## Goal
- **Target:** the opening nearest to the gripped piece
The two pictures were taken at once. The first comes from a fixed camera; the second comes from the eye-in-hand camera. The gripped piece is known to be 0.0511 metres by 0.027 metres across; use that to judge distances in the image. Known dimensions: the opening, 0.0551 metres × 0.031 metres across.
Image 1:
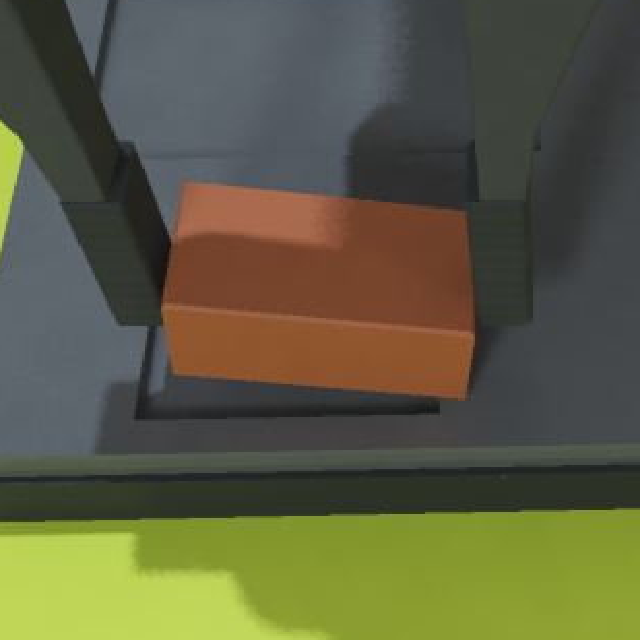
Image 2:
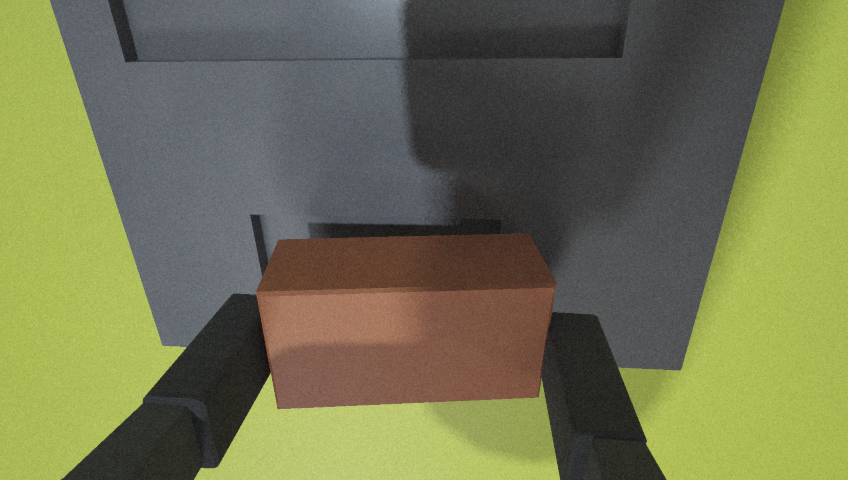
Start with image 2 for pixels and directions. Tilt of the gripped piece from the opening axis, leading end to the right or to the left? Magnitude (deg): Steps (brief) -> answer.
Leading end at (406,290)
20 mm back along its center line: (409,350)
If it were straight, that would be at (392,349)
The difference has a component of 17.1 px to the right
At about 5.49 px/mm, that's 17.1 / 5.49 = 3.1 mm
Its back end leans asin(3.1 / 20) = 9° that way, so its leading end points to the left
=> Left, 9°

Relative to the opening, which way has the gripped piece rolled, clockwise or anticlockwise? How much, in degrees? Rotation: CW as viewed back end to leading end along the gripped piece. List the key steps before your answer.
Across its leading end, its midline runs from (290,293) to (518,286)
Matched to the opening, that would run from (290,296) to (519,284)
So it's rolled about 1° clockwise
=> Clockwise, 1°

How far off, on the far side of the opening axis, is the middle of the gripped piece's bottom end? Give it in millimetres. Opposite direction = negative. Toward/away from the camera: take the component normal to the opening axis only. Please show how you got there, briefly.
Image 2: leading end at (406,290), opening at (377,278)
Image 1: leading end at (327,326), opening at (292,347)
Let g be the gap along the axis, d the offset away from image 2's camera, and s the offset to the right in image 2
s ≈ 6.8 mm
In image 2 it looks 0.4 mm out along the axis: 0.55 g + 0.84 d - 0.05 s = 0.4
In image 1 it looks 1.8 mm out along the axis: 0.61 g - 0.65 d - 0.45 s = 1.8
Solving: g = 5.2 mm, d = -2.6 mm
=> -2.6
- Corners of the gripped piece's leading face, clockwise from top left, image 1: (196,257), (466,283), (461,398), (177,373)
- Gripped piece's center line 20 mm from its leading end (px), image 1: (327,256)
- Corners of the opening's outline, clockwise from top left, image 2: (249,214), (502,219), (495,338), (272,328)
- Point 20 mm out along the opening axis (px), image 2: (359,332)
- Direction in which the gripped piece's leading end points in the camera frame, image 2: [-0.06, -0.46, 0.88]
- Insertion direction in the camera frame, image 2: [0.09, -0.45, 0.89]
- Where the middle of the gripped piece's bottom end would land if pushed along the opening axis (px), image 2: (409,277)
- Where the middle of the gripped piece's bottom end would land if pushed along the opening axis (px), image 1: (332,344)
